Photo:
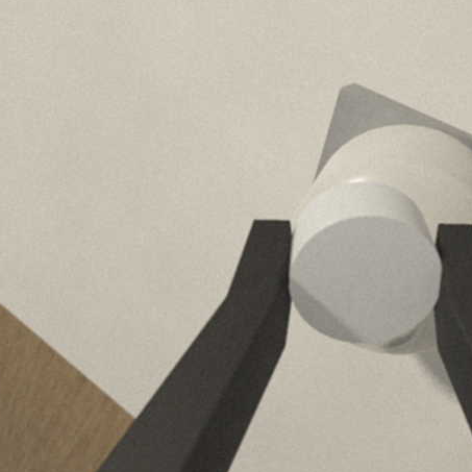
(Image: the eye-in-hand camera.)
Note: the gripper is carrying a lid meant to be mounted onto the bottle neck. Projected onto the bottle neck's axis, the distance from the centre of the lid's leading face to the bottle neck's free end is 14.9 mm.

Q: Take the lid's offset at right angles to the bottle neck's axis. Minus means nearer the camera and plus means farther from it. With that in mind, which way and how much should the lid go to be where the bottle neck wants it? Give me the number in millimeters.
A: +29.0 mm
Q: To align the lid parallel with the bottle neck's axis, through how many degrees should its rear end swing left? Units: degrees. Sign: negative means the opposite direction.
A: 14
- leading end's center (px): [360, 244]
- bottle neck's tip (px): [381, 317]
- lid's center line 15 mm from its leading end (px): [365, 279]
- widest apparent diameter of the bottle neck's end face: 90 px
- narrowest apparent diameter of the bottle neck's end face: 73 px
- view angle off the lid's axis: 30°
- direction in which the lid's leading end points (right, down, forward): [-0.09, -0.55, 0.83]
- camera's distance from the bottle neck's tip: 16.0 cm
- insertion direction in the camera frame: [0.15, -0.50, 0.85]
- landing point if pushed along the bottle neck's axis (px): [370, 218]
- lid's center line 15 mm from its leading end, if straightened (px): [349, 275]
